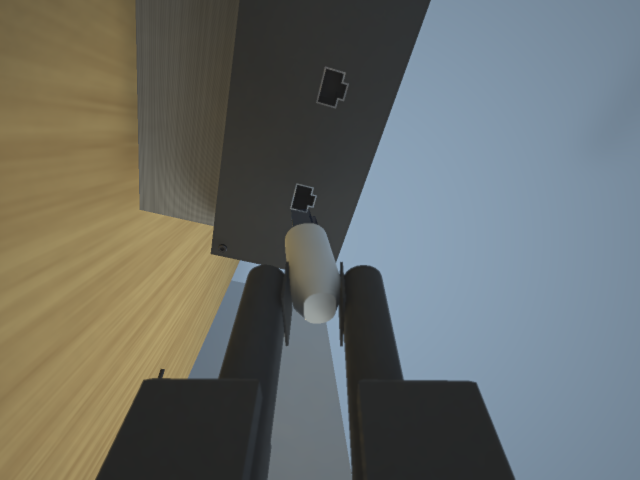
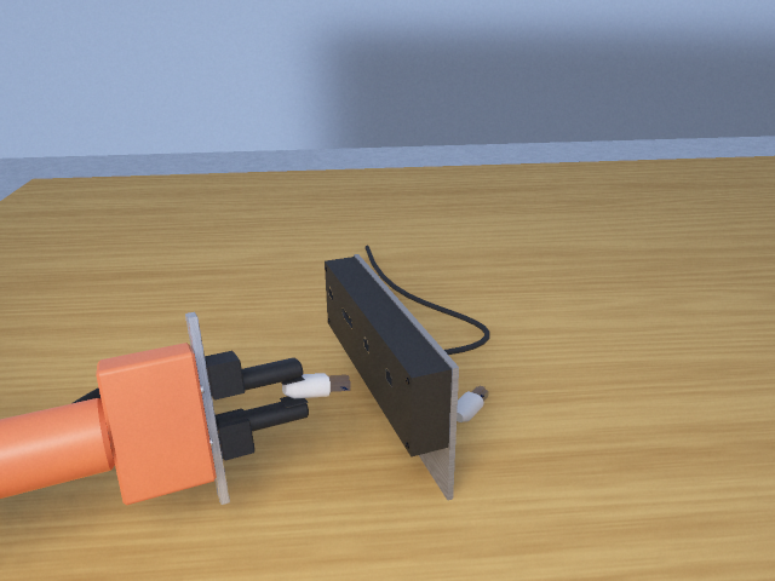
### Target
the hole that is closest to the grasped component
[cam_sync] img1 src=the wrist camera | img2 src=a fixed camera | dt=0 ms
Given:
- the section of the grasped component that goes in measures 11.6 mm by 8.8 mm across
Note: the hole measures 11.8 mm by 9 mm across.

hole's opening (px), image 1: (301, 198)
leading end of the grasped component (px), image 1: (300, 222)
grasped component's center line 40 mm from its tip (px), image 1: (317, 298)
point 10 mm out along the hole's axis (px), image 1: (300, 208)
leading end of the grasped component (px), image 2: (347, 383)
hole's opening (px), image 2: (388, 377)
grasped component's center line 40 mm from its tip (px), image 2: (290, 387)
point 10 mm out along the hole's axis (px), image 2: (374, 380)
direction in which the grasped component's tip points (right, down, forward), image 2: [0.92, 0.00, 0.38]
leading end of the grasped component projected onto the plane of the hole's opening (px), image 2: (386, 375)
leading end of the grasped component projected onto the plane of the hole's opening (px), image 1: (303, 191)
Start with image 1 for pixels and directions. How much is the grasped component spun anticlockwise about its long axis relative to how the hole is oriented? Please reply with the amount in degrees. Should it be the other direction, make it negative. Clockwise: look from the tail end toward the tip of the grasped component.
+15
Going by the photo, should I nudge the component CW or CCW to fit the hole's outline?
Nudge it 15° CW.
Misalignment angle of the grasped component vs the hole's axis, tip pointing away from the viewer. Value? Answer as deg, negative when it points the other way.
-1
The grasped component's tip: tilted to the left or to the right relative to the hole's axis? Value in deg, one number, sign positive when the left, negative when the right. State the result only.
+10
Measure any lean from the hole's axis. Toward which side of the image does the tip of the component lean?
Left
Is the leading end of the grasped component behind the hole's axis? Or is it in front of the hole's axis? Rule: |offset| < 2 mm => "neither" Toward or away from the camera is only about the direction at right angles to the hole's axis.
in front
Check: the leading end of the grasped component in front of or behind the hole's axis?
in front
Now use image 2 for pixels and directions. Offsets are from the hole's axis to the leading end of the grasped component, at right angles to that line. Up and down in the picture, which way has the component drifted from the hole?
Up
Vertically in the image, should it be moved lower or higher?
Lower
